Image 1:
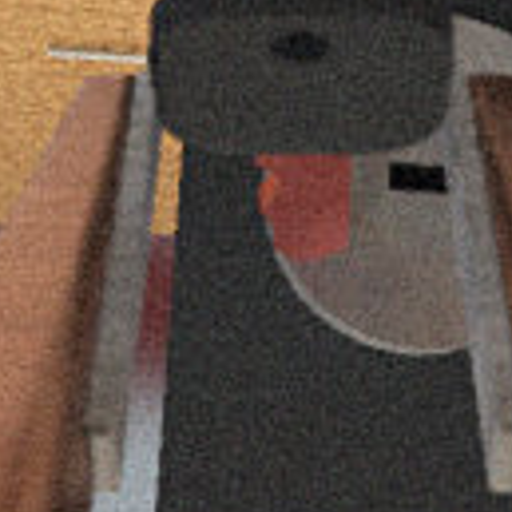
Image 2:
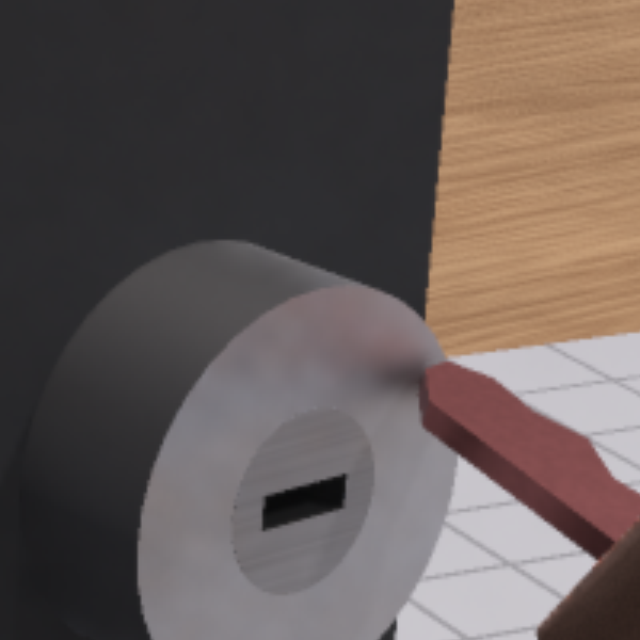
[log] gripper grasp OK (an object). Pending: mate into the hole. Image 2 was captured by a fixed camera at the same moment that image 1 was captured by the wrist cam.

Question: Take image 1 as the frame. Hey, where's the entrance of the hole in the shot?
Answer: (433, 179)
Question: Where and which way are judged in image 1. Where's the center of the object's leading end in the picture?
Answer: (304, 248)
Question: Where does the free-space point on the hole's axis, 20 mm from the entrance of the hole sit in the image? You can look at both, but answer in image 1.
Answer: (459, 140)
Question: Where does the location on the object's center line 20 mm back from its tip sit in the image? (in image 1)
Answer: (302, 151)
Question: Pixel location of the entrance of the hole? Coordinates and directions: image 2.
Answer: (303, 502)
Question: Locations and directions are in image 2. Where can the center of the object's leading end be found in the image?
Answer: (433, 377)
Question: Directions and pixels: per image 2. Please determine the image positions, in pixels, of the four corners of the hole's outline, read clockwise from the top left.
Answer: (263, 495), (346, 473), (343, 508), (260, 531)
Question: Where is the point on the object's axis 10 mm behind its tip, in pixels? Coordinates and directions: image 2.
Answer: (533, 453)
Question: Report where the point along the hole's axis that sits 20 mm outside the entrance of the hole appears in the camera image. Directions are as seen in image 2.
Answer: (516, 595)
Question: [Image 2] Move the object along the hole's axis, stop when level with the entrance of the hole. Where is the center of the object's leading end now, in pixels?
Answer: (427, 375)
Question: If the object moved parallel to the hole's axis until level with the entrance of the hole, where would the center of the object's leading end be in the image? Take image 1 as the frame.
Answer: (304, 249)
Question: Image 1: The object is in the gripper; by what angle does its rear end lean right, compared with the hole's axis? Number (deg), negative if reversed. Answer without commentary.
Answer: -1
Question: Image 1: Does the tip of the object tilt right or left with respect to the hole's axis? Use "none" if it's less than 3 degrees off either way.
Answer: none
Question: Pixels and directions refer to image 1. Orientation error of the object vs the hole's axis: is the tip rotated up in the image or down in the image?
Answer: Down
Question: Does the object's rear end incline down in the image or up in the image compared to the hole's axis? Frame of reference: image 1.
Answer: Up
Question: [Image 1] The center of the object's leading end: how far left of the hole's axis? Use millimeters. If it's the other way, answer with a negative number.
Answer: 11.5
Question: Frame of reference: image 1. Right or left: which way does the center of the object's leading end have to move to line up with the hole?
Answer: Right
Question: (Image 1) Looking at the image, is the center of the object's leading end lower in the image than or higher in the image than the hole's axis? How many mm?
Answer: Lower, 6.3 mm
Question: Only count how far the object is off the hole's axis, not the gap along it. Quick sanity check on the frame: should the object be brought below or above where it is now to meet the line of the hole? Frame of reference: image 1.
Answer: Above
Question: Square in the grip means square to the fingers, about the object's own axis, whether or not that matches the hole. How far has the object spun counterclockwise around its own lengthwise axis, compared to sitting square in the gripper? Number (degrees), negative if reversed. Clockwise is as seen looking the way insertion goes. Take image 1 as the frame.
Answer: 0
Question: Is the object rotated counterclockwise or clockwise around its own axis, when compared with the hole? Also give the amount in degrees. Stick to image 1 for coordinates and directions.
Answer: Counterclockwise, 3 degrees
